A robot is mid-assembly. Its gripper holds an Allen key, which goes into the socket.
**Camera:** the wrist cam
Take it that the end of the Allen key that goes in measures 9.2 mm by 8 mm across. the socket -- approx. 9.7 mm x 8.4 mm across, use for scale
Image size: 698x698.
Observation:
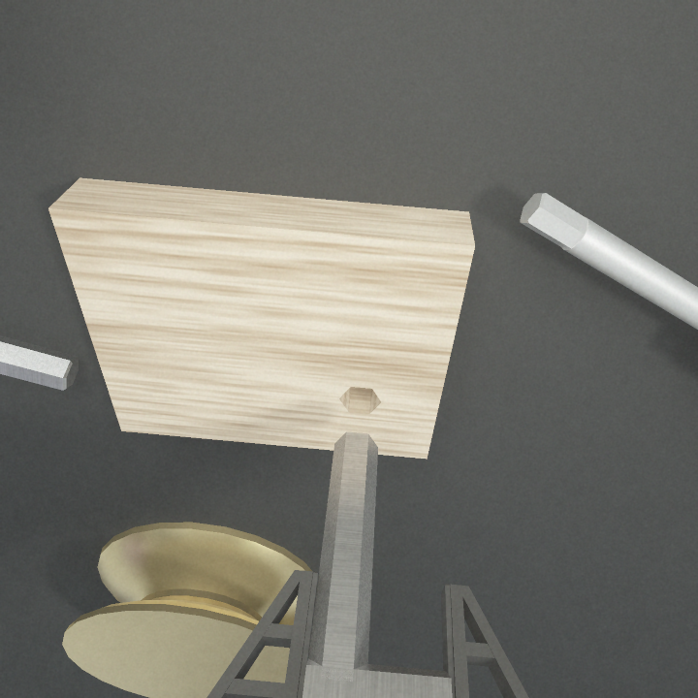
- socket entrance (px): (360, 400)
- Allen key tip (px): (356, 443)
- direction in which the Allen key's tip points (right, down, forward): [0.06, -0.65, 0.76]
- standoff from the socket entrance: 12.4 mm
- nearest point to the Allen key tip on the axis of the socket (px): (356, 443)
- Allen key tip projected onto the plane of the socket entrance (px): (360, 400)

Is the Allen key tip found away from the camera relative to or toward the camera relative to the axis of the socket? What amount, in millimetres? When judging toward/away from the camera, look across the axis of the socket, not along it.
0.0 mm

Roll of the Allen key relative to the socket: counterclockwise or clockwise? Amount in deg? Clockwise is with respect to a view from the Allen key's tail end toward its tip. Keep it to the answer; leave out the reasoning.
0 deg

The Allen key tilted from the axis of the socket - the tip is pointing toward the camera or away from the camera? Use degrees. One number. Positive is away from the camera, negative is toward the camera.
0
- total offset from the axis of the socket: 0.0 mm
